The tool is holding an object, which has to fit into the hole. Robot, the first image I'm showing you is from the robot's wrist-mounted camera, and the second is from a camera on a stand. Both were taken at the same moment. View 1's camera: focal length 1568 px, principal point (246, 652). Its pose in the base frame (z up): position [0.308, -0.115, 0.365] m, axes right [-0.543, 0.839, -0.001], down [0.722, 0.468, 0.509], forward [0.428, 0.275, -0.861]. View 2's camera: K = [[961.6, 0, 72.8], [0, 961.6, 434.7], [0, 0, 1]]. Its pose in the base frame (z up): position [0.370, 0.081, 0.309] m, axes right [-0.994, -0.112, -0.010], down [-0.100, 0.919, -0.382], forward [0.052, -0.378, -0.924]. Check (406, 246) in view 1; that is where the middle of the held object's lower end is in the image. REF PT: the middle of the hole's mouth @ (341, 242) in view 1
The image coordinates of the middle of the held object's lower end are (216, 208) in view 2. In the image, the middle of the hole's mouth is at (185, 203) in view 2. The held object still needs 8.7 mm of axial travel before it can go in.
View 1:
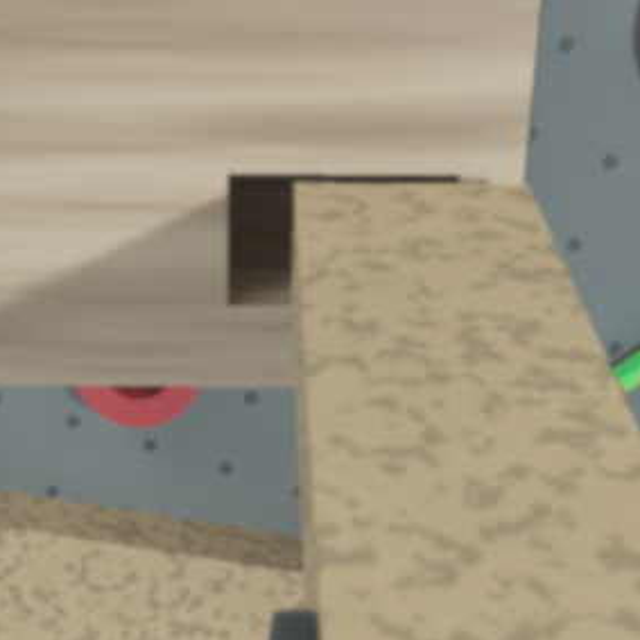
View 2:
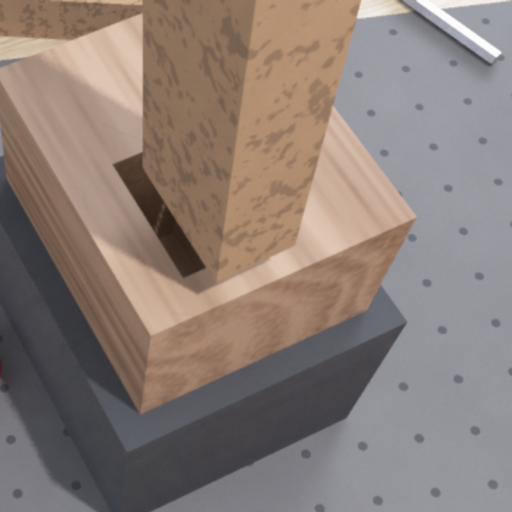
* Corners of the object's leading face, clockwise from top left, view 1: (302, 188), (518, 190), (506, 301), (299, 299)
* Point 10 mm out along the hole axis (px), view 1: (344, 260)
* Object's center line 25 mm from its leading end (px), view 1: (420, 306)
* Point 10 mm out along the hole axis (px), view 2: (189, 177)
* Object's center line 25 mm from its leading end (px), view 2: (225, 139)
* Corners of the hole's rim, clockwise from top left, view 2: (112, 164), (187, 133), (262, 243), (183, 278)
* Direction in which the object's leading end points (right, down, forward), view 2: [0.07, 0.36, 0.93]
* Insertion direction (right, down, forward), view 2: [0.01, 0.38, 0.92]
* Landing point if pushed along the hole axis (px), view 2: (211, 230)
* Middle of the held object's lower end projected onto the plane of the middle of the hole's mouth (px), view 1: (401, 230)

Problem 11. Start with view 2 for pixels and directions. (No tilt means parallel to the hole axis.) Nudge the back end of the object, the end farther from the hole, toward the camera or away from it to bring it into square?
Away from it

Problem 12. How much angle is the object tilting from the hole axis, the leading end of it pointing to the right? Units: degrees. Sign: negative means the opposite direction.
3

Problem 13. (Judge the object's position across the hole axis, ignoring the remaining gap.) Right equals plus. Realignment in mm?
-7.5 mm

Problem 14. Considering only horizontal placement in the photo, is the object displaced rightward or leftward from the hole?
It's displaced rightward.

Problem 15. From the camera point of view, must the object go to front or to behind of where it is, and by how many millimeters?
To behind, 6.5 mm

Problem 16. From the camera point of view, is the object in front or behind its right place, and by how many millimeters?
In front, 6.5 mm

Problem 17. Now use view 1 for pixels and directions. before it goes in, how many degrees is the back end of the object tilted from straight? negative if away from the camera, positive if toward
-3°

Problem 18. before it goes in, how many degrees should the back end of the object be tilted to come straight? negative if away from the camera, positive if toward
+3°
